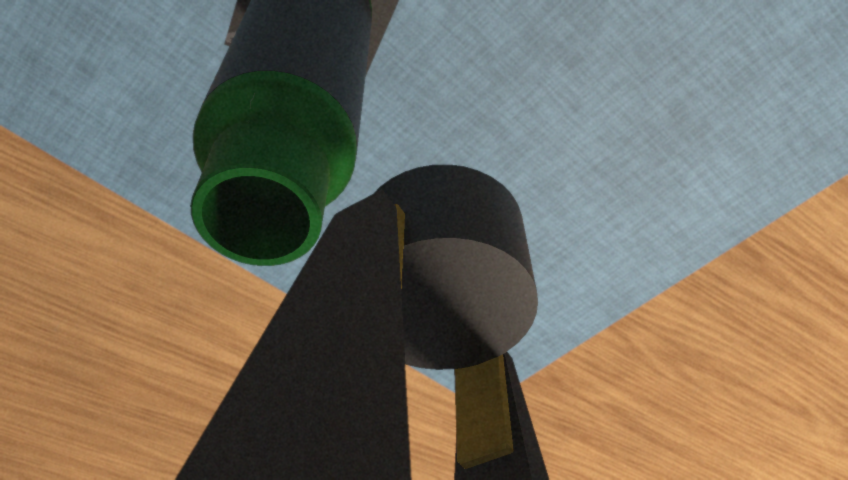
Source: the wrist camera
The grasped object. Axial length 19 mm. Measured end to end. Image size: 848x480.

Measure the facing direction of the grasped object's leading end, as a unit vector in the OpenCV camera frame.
[-0.02, -0.64, 0.77]
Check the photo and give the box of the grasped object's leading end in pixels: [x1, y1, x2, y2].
[359, 163, 522, 290]
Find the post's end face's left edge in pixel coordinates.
[192, 212]
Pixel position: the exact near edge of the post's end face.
[256, 168]
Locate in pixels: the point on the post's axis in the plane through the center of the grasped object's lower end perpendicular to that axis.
[255, 224]
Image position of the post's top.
[256, 219]
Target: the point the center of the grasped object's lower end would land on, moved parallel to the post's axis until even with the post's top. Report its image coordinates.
[440, 227]
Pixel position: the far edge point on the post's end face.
[256, 265]
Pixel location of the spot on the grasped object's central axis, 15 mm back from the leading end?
[444, 292]
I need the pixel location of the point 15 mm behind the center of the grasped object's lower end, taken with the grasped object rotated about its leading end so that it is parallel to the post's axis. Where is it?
[444, 292]
